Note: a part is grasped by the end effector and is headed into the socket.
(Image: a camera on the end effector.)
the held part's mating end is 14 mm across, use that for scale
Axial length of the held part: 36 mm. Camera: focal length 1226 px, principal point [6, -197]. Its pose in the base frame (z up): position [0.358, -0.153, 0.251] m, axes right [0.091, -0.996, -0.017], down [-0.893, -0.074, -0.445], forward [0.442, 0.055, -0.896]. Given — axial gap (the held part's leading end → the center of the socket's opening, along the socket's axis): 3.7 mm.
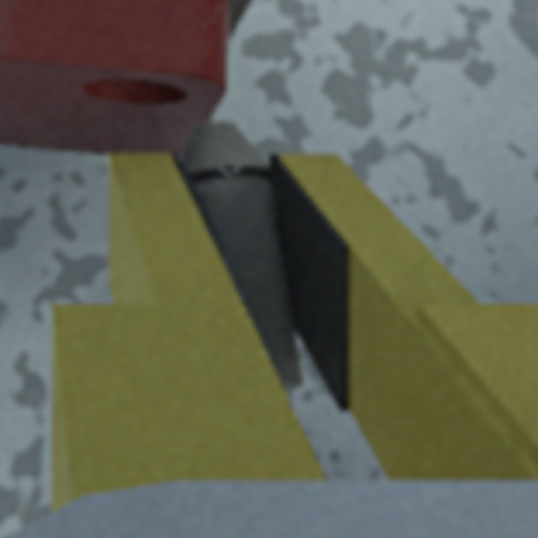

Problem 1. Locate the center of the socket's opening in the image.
[134, 92]

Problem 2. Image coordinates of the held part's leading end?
[214, 127]

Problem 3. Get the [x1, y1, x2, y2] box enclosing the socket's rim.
[81, 78, 188, 105]

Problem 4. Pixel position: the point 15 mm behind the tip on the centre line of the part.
[230, 231]

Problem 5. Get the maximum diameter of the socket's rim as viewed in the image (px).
107

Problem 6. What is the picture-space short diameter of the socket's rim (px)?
25

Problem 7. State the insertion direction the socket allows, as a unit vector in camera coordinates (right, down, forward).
[0.09, -0.89, 0.44]

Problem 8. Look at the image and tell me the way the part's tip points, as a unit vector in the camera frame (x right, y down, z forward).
[-0.07, -0.86, 0.51]

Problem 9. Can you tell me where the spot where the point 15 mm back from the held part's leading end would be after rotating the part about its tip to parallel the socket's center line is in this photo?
[212, 232]

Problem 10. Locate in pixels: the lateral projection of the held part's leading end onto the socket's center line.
[133, 116]

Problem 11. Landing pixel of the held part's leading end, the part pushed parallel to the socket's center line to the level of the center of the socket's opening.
[214, 103]

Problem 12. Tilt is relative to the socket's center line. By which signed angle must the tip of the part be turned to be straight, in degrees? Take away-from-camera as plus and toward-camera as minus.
-3.3°

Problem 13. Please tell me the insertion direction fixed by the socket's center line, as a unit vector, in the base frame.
[1.00, 0.00, 0.00]

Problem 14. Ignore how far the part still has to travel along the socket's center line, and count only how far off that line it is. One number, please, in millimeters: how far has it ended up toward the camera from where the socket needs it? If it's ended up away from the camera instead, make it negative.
-3.8 mm

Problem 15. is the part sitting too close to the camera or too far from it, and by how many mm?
too far from the camera, 3.8 mm

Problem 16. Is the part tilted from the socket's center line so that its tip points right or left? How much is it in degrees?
9.9° left

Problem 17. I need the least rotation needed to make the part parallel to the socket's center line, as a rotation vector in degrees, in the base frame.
[0, -4, -9]

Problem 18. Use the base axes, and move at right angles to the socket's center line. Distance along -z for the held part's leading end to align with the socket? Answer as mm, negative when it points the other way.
-2.6
